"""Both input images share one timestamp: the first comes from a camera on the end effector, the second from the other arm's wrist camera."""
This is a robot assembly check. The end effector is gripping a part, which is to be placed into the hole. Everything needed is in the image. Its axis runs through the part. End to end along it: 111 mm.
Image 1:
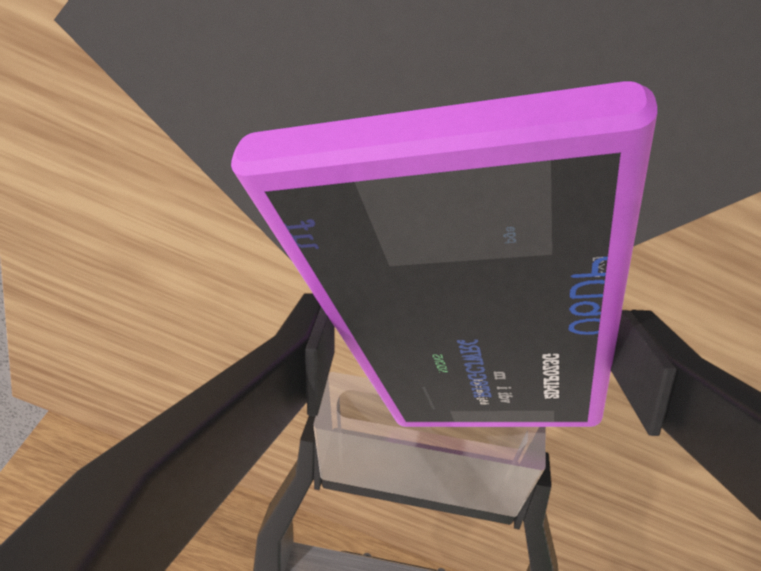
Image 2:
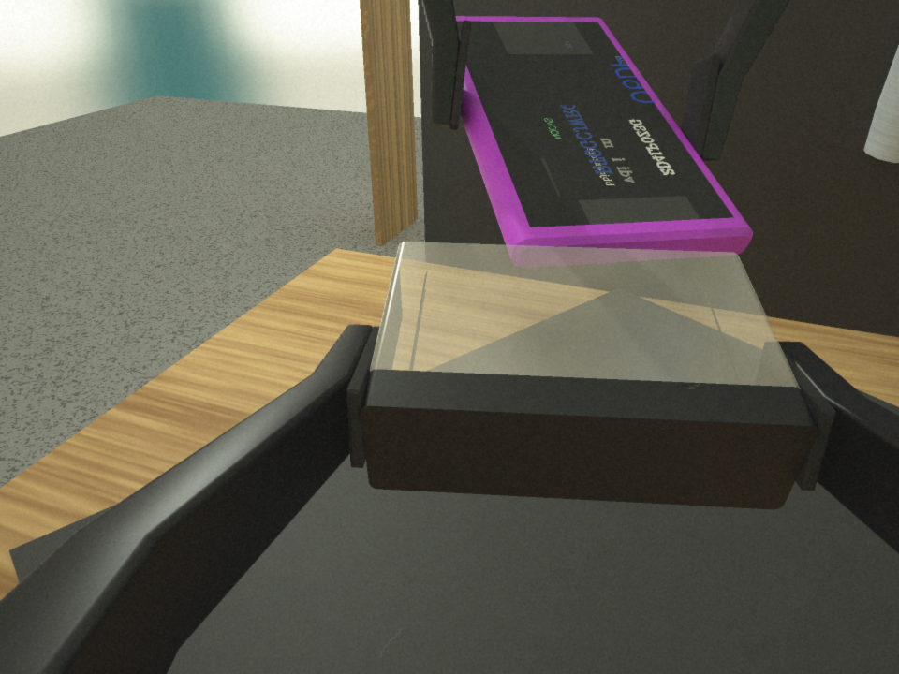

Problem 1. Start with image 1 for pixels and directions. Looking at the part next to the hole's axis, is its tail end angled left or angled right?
left
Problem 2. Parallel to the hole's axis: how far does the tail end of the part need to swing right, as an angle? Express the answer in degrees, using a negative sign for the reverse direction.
+13
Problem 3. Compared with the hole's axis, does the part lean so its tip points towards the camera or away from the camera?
away
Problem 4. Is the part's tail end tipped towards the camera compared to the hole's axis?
yes
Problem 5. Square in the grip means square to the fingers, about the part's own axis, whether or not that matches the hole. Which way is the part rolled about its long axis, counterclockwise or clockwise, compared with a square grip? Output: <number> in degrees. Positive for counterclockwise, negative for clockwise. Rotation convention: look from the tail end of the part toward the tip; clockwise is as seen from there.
-1
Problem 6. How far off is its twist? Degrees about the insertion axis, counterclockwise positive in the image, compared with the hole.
+5
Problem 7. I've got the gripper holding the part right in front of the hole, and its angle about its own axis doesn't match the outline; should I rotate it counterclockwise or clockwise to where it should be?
Rotate it 5° clockwise.
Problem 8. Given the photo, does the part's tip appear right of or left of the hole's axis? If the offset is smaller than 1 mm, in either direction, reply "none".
right
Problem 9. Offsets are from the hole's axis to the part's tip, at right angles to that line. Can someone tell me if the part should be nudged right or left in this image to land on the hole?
It should be nudged left.
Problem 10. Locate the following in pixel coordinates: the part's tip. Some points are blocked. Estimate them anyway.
[494, 413]
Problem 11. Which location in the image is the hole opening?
[431, 418]
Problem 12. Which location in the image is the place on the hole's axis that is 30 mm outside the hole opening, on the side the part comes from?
[441, 366]
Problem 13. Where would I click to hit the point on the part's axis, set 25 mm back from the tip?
[486, 378]
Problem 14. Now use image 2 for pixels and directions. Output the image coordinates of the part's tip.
[637, 251]
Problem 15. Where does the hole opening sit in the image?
[562, 287]
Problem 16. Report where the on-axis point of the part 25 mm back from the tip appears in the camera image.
[602, 185]
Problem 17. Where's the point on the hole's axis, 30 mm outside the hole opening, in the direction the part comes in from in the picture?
[555, 217]
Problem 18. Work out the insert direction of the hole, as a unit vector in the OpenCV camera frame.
[-0.07, 0.64, -0.77]
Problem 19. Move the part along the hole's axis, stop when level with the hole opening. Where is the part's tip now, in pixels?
[645, 283]
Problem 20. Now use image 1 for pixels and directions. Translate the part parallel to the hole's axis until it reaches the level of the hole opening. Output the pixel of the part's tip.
[487, 433]
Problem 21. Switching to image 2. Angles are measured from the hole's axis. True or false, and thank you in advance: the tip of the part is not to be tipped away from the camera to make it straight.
True
